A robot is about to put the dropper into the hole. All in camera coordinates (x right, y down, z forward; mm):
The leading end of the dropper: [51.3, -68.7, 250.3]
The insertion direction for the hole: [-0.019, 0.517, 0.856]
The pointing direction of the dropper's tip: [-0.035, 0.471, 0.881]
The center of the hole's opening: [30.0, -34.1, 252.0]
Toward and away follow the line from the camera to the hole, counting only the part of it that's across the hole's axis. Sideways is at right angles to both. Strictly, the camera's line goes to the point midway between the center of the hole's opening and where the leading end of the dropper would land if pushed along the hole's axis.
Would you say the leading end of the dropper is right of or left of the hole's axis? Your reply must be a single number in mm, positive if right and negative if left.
13
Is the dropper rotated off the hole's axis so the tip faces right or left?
left
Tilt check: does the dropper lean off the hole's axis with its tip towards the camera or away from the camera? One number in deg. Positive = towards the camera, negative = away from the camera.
-3
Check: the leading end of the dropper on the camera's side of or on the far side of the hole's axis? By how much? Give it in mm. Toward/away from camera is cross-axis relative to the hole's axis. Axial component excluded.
far side, 33 mm
